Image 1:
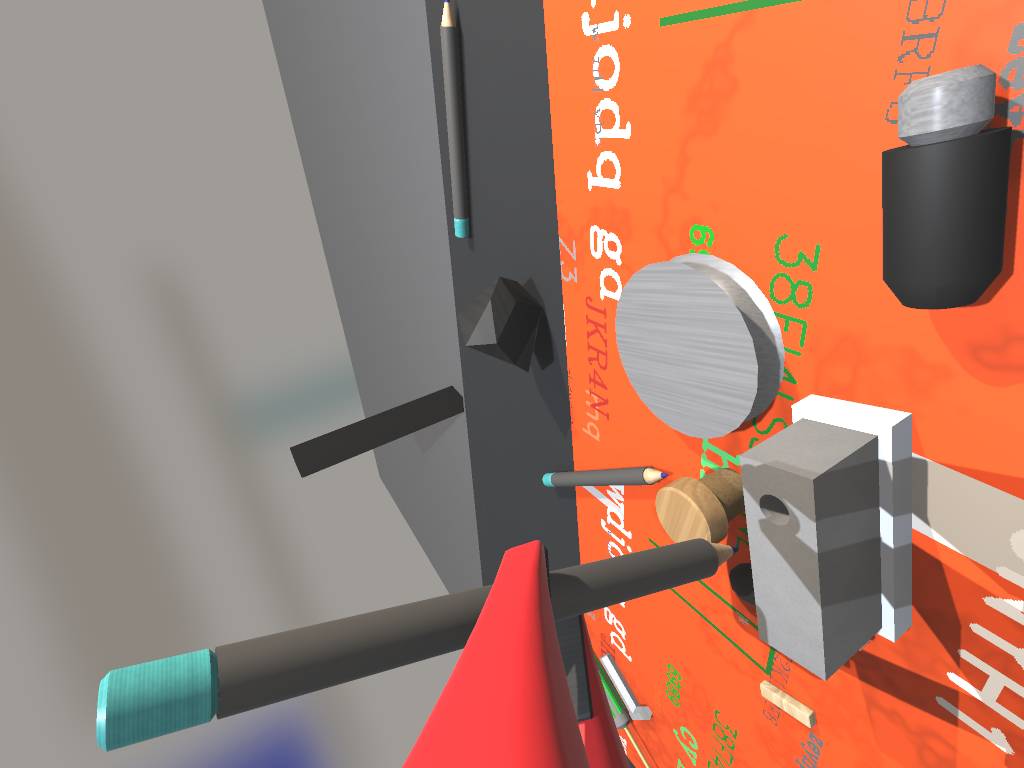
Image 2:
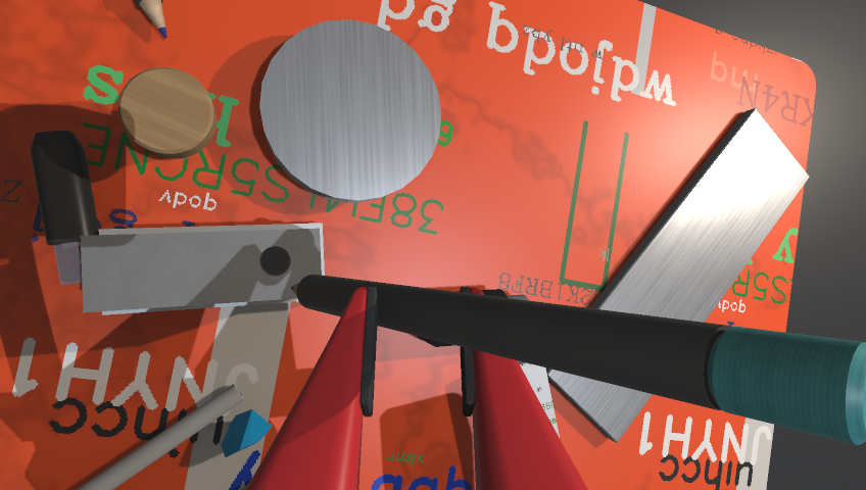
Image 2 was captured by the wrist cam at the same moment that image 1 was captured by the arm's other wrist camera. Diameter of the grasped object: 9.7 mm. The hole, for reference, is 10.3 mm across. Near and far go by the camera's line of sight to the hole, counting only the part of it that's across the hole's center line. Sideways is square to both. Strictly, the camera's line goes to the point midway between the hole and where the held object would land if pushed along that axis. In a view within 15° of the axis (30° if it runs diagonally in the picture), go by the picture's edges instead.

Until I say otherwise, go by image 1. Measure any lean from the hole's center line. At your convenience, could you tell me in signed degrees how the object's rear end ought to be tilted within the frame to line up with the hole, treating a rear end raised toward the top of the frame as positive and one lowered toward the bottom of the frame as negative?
-12°

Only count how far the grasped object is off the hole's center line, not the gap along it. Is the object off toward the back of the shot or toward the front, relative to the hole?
Toward the front

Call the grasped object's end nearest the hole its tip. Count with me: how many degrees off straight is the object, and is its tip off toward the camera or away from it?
18 degrees, away from the camera.

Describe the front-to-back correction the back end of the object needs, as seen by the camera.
Leaning away from the camera

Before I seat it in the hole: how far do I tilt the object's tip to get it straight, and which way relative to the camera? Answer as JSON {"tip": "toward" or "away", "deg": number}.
{"tip": "toward", "deg": 18}
